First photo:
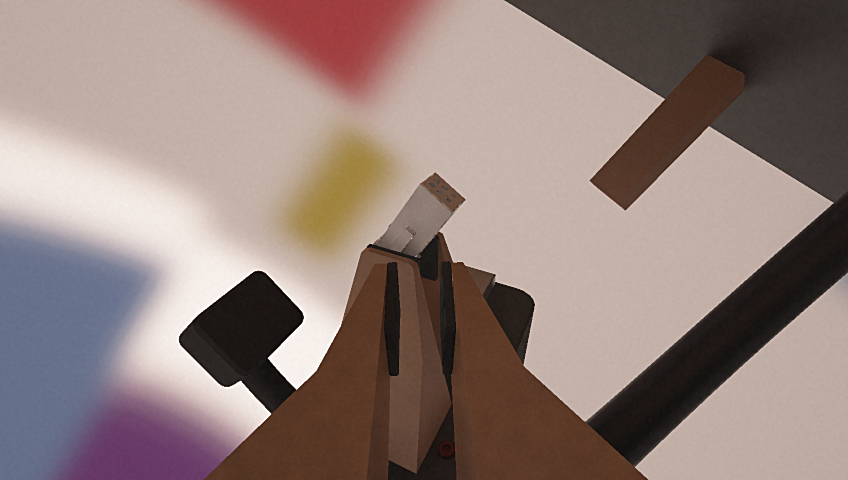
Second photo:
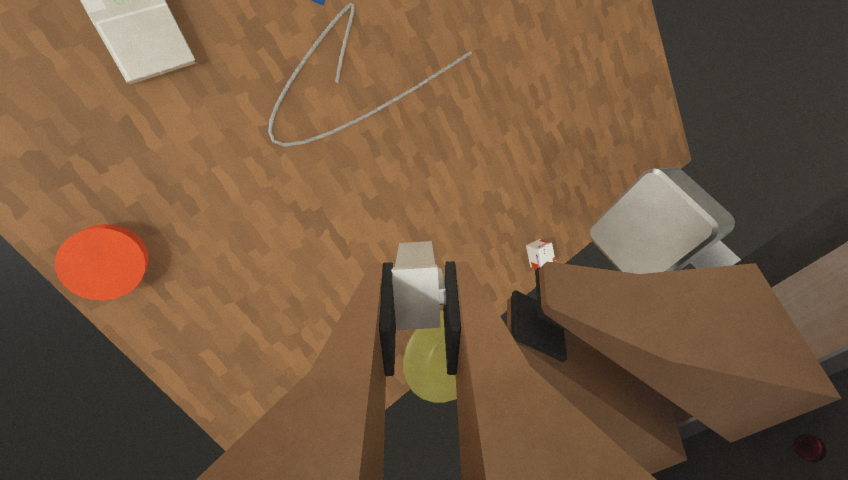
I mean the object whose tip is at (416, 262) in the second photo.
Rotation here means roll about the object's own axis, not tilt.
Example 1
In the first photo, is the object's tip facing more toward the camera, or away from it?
toward
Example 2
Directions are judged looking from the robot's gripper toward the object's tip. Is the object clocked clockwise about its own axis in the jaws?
no
